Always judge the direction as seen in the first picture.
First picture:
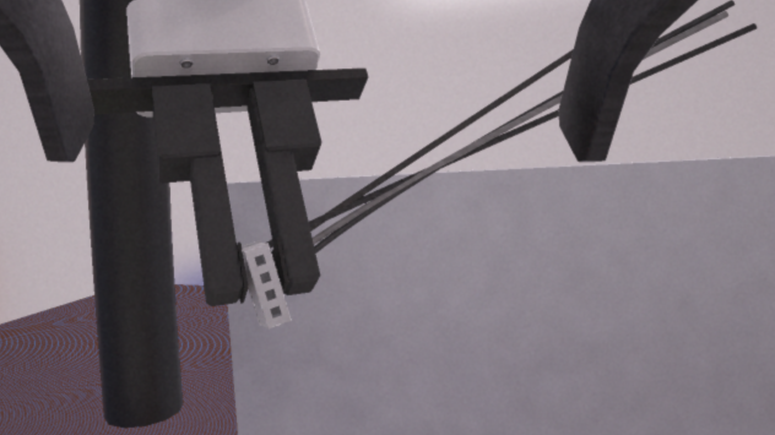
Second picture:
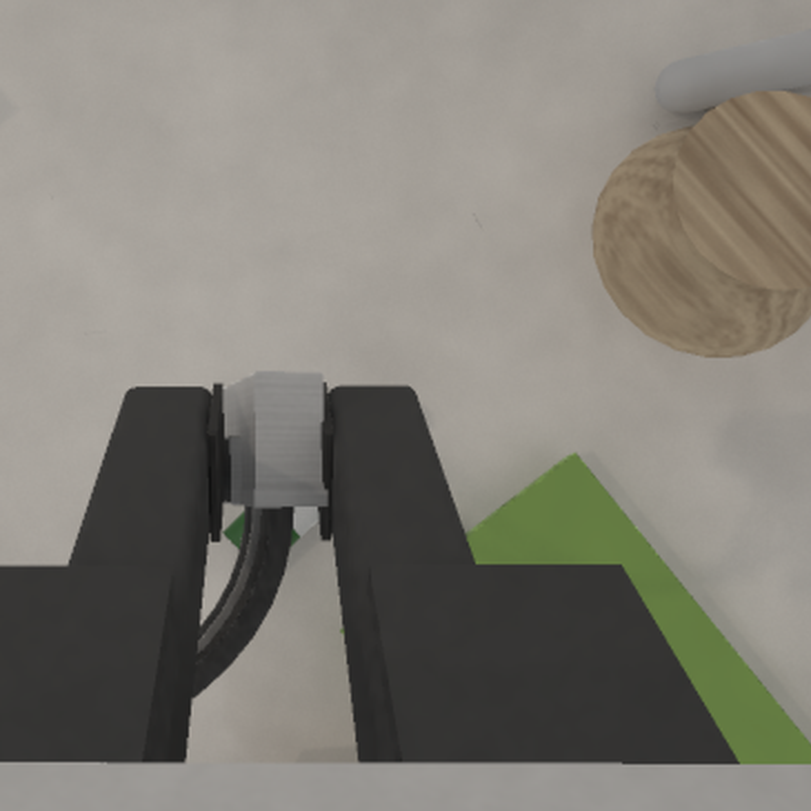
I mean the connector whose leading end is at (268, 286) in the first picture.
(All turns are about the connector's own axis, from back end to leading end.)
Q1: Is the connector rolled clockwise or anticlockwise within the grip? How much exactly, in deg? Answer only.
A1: anticlockwise, 11°

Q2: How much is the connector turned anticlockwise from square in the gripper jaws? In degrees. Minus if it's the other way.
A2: 11
